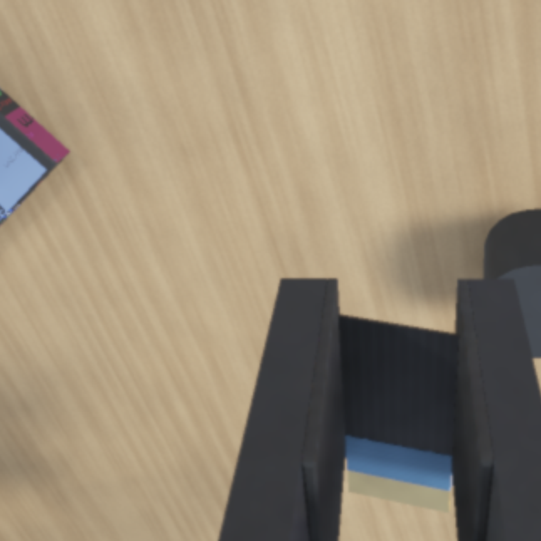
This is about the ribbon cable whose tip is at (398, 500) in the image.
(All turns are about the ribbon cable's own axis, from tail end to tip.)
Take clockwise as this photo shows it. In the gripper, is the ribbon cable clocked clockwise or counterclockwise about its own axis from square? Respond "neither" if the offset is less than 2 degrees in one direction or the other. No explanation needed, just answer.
clockwise
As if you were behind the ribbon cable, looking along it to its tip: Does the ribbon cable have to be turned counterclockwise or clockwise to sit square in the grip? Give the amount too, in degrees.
counterclockwise, 16 degrees
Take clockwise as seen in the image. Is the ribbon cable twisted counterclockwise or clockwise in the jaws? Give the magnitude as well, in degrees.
clockwise, 16 degrees
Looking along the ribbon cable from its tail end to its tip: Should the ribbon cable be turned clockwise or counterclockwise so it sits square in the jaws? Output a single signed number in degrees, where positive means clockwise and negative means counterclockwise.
-16
